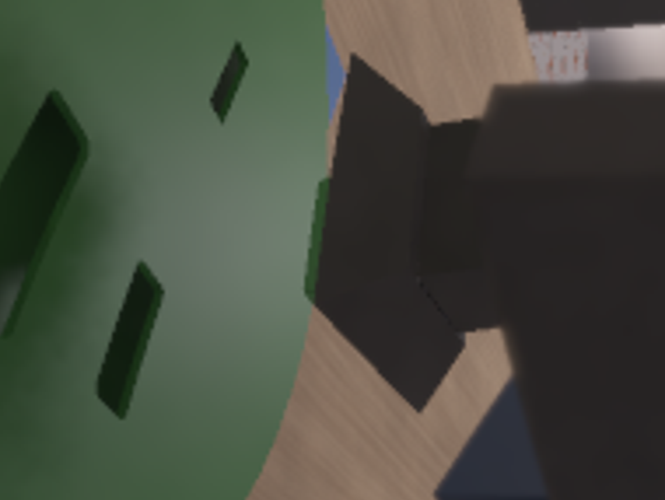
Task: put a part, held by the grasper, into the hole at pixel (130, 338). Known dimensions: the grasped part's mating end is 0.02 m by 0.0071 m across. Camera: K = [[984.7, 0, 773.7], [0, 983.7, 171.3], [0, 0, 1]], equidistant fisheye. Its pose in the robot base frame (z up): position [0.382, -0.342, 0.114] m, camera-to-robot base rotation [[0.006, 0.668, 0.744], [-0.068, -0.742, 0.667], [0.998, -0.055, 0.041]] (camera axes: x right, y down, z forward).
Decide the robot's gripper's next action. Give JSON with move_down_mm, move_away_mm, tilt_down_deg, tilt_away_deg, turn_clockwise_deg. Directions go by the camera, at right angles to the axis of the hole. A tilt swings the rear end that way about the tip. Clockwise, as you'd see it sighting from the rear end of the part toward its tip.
{"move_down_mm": 11.9, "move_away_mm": -23.2, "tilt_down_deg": 5, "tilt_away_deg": 1, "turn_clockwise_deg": 7}
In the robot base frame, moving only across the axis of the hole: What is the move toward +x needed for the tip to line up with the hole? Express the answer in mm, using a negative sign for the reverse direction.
-11.7
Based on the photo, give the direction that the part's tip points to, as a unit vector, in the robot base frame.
[0.07, -0.06, -1.00]
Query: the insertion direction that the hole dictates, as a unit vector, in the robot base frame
[0.00, 0.00, -1.00]
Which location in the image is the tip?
(320, 246)
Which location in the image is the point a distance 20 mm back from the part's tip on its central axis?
(448, 228)
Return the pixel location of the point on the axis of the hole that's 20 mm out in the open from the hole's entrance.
(260, 338)
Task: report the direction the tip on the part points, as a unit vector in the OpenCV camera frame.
[-0.99, 0.14, -0.03]
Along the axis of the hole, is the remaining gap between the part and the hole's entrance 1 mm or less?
no
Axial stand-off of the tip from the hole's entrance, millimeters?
18.4 mm
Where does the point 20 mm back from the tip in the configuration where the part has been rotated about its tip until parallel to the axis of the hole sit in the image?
(449, 240)
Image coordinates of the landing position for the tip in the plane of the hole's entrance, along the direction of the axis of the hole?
(213, 250)
